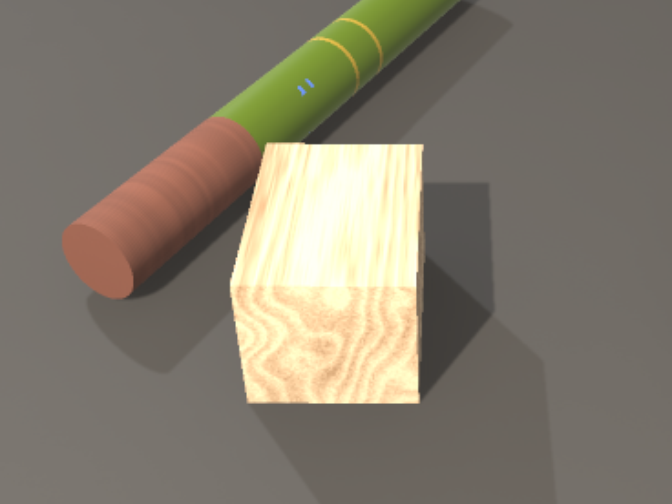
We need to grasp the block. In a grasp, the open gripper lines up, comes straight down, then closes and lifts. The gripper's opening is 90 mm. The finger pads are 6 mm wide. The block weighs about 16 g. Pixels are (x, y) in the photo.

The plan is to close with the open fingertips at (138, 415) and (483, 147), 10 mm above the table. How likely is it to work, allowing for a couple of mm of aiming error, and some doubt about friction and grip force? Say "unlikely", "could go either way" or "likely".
could go either way
